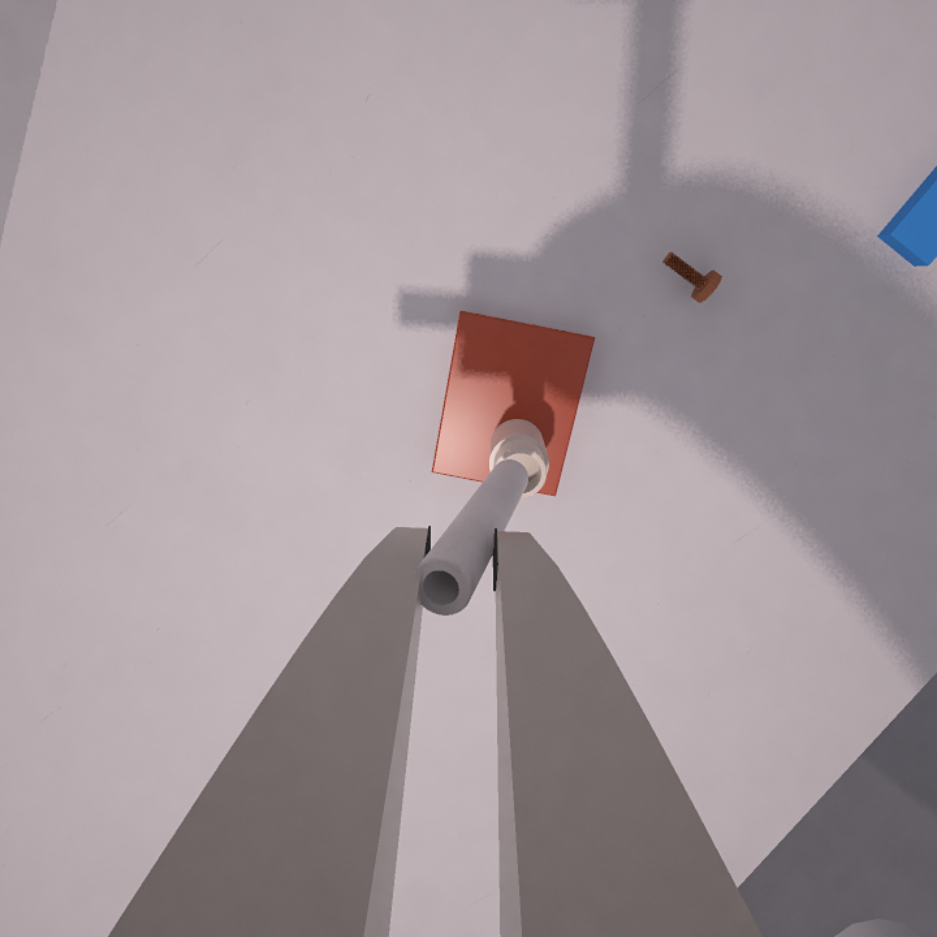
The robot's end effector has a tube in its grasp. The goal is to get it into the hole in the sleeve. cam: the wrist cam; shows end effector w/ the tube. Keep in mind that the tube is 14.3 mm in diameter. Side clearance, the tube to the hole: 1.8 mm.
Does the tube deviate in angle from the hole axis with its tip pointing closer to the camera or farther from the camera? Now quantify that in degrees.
Farther, 4 degrees
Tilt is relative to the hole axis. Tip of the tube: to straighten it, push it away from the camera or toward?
Toward
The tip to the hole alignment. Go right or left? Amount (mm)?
Right, 4.2 mm
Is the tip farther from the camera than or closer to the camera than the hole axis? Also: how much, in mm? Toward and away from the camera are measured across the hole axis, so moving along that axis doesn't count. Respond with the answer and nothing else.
Closer, 5.9 mm
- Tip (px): (509, 477)
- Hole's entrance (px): (520, 473)
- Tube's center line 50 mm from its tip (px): (482, 521)
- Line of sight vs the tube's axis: 18 degrees
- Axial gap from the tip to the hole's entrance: 22.1 mm
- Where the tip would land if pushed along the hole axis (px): (508, 461)
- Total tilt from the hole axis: 11 degrees
